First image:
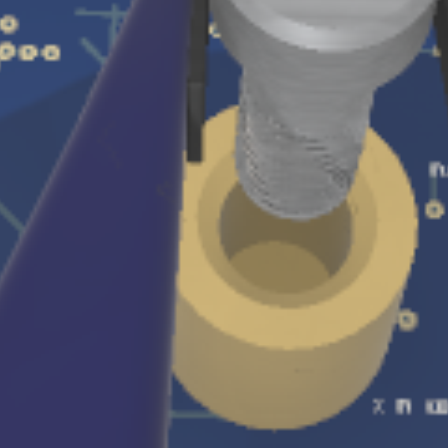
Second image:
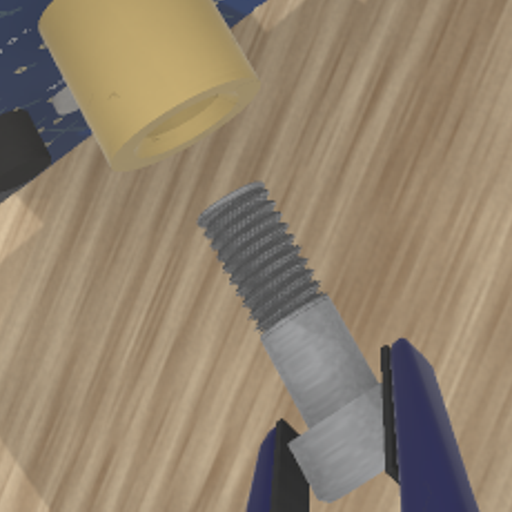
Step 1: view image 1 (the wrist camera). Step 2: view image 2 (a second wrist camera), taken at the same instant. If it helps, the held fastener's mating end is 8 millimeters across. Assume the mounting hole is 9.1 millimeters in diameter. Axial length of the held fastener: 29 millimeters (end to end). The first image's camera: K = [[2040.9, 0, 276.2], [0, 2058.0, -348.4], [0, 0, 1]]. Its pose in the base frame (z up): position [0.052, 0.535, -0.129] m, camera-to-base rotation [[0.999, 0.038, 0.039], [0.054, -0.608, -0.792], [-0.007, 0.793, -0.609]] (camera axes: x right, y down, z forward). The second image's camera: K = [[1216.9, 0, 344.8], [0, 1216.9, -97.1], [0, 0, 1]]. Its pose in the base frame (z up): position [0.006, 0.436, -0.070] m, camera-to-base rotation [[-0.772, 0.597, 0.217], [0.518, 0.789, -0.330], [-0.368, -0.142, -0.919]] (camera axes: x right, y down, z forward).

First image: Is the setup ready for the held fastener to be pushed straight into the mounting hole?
Yes. It's lined up and straight, so slide it straight in.
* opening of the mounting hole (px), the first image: x=287, y=218
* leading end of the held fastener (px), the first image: x=295, y=162
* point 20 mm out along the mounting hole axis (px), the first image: x=307, y=84
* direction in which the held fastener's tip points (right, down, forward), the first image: [-0.06, 0.61, 0.79]
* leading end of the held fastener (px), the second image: x=229, y=200
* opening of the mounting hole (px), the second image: x=187, y=125
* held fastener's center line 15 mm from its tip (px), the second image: x=305, y=336
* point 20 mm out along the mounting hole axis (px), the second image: x=284, y=299
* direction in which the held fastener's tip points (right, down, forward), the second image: [-0.52, -0.79, 0.33]
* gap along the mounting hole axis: 9.0 mm
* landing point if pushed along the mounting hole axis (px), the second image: x=187, y=125
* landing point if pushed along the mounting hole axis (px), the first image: x=287, y=217
